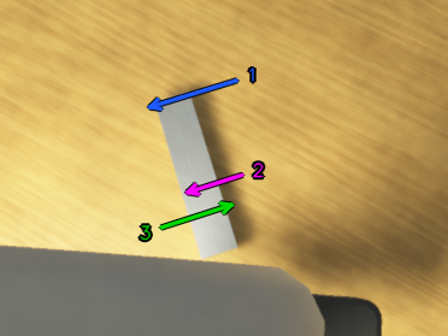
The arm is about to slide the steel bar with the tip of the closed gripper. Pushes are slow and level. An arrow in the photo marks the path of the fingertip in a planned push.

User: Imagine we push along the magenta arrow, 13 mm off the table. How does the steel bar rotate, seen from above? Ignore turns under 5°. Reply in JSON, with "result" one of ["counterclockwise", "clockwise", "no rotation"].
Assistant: {"result": "clockwise"}
